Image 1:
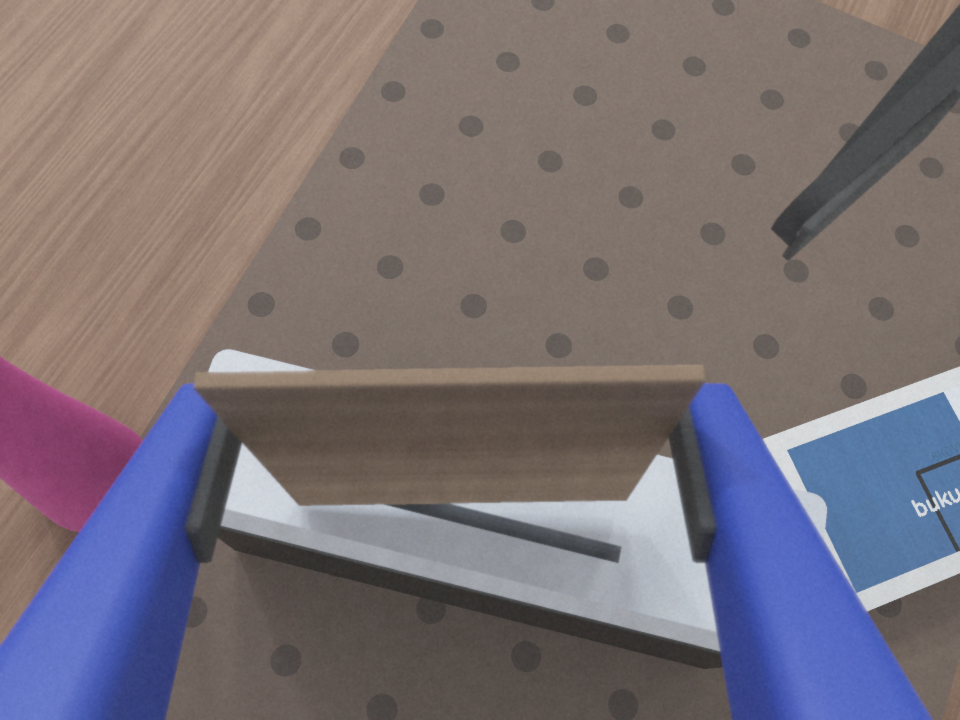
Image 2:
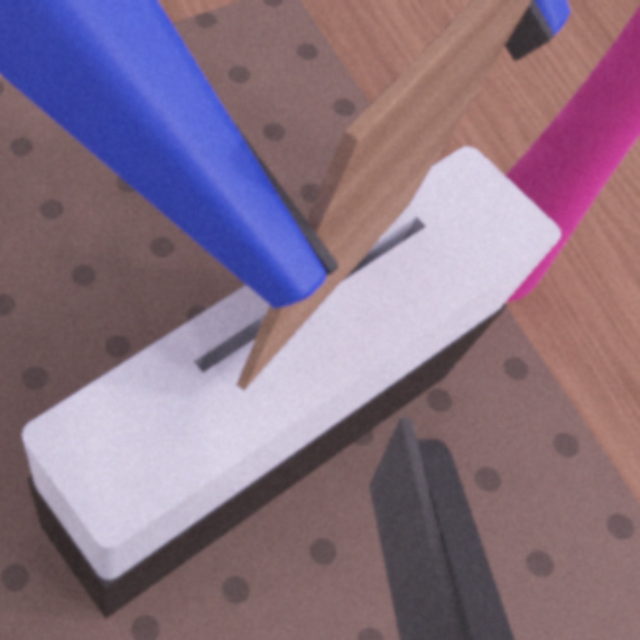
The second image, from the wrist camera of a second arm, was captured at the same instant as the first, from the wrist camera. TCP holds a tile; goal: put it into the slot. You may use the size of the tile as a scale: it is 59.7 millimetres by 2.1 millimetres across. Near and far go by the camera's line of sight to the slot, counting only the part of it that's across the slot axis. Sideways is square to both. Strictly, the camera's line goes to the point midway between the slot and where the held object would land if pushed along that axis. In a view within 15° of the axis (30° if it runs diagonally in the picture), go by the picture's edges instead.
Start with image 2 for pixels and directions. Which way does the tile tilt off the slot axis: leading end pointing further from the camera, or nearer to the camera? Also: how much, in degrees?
3 degrees nearer

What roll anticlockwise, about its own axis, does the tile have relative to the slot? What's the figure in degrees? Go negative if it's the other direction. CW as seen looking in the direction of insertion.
14

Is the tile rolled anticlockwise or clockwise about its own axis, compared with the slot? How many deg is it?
14 degrees anticlockwise

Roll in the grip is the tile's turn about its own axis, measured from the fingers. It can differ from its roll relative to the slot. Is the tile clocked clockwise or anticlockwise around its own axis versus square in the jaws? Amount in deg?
1 degree anticlockwise

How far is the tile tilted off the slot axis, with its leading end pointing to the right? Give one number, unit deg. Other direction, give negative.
-2

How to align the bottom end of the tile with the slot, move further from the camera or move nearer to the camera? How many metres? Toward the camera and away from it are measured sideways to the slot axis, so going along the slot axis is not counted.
0.0010 m further
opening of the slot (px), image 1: x=460, y=514
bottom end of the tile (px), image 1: x=462, y=497
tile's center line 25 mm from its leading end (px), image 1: x=459, y=463
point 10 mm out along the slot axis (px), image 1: x=462, y=504
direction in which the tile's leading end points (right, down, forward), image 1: [0.00, 0.35, 0.94]
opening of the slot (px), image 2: x=314, y=291
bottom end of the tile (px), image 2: x=327, y=290
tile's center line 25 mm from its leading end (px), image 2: x=370, y=209
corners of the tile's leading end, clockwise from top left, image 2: x=399, y=202, x=407, y=207, x=245, y=390, x=236, y=383
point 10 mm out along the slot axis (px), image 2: x=326, y=264
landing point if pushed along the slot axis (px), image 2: x=323, y=299
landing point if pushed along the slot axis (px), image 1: x=462, y=501
